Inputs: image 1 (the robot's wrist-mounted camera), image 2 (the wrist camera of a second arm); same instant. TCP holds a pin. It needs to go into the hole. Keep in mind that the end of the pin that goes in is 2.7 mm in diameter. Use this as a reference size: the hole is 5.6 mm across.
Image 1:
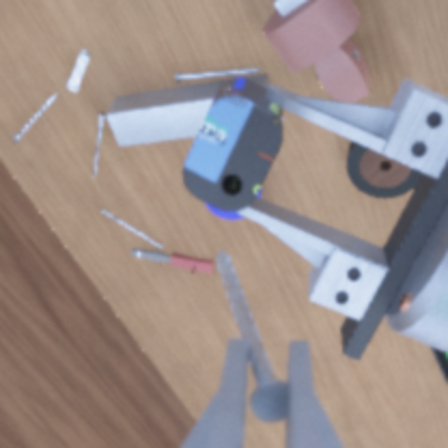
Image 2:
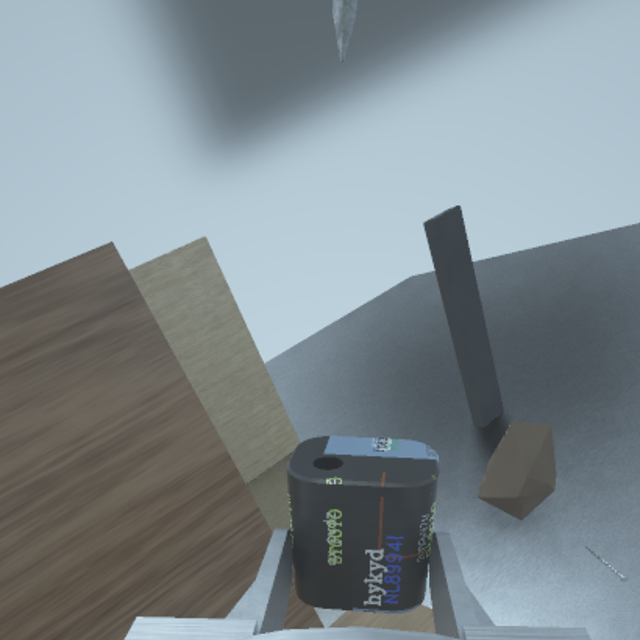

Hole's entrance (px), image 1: (231, 185)
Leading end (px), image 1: (220, 251)
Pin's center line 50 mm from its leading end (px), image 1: (266, 382)
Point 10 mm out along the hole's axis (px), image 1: (229, 196)
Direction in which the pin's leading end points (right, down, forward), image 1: [-0.17, -0.50, 0.85]
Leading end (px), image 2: (341, 61)
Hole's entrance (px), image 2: (328, 463)
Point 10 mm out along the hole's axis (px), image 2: (326, 409)
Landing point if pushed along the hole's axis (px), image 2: (343, 463)
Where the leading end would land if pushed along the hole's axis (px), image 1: (236, 175)

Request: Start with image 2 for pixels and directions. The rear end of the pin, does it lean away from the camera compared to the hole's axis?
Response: No

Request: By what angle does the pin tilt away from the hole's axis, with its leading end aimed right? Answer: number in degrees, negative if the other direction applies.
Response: -4

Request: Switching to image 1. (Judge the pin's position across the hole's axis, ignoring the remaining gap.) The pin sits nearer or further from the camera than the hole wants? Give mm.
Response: Nearer, 2.8 mm.

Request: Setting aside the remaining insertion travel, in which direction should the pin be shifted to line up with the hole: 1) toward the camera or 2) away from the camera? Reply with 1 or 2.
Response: 2

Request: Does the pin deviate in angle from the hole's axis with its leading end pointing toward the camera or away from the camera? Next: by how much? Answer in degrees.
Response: Away, 3°

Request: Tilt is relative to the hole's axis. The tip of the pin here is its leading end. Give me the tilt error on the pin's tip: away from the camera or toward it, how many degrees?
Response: Away from the camera, 3°
